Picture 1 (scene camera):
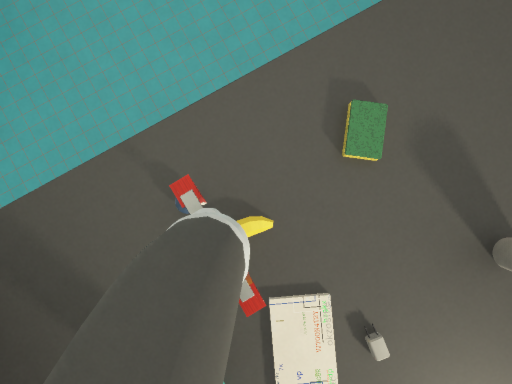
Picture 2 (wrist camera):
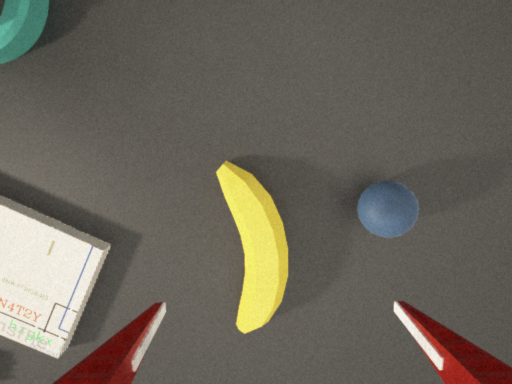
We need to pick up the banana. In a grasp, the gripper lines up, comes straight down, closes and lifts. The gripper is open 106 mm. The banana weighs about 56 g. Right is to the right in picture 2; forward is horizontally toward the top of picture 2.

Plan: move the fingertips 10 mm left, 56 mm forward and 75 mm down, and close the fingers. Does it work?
No.

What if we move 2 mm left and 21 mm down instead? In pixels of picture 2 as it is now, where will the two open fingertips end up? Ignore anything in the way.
(172, 285) and (372, 284)

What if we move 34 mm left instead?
(93, 306) and (320, 305)

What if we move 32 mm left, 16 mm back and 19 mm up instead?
(78, 366) and (333, 365)

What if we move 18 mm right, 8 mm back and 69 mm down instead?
(220, 263) and (376, 262)

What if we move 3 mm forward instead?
(165, 301) and (394, 300)

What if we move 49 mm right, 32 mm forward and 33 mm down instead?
(269, 220) and (462, 219)

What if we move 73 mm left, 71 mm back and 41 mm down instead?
(74, 375) and (241, 374)
